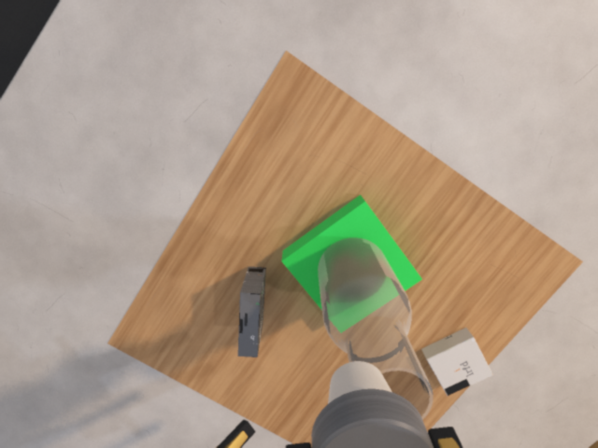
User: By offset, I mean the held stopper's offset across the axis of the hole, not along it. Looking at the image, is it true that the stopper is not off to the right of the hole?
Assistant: Yes
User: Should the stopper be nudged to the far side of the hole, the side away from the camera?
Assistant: Yes
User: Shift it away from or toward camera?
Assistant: Away
